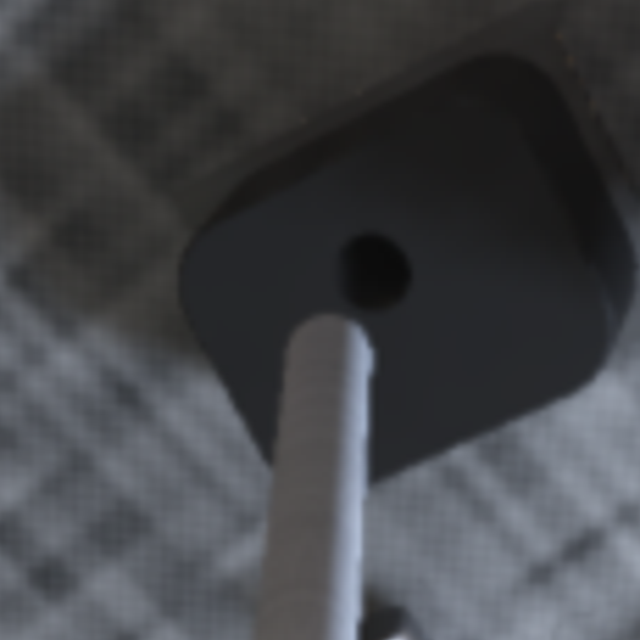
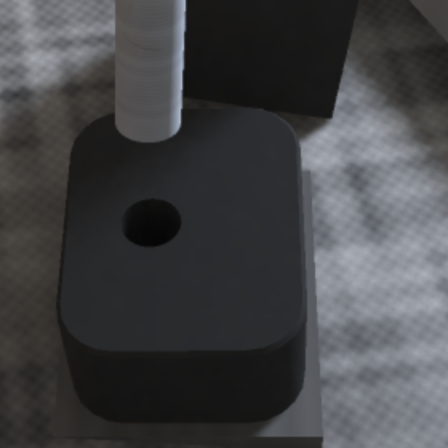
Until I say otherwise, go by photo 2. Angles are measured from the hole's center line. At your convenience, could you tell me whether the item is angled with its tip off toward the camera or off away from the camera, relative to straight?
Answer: Toward

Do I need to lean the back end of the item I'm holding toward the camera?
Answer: Yes.

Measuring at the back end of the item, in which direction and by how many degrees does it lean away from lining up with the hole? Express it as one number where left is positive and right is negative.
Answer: -6°

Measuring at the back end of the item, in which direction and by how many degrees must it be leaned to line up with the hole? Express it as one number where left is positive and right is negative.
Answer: +6°

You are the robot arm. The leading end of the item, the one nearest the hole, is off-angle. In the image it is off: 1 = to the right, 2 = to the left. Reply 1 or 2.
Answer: 2

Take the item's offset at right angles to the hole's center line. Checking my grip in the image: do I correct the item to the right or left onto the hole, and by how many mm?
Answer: Left, 1 mm

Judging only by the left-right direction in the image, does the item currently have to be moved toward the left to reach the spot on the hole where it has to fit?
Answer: Yes
